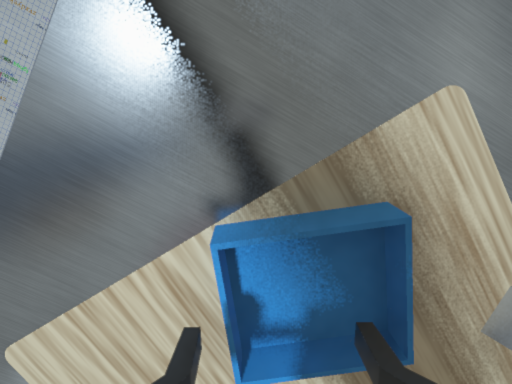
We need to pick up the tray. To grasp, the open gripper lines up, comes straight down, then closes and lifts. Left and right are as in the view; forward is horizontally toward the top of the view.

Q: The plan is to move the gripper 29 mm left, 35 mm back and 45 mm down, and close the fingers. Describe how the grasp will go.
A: The fingers miss it, and close on air.

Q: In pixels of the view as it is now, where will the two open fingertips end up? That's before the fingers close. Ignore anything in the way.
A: (168, 335) and (282, 332)

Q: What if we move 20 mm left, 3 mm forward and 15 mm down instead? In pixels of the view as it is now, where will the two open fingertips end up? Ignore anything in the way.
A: (166, 312) and (307, 308)

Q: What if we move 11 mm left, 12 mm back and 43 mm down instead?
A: (194, 306) and (312, 303)

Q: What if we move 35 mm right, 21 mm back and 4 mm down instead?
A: (274, 367) and (417, 362)

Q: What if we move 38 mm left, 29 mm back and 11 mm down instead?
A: (134, 370) and (273, 366)

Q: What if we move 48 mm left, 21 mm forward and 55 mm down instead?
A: (135, 248) and (252, 245)
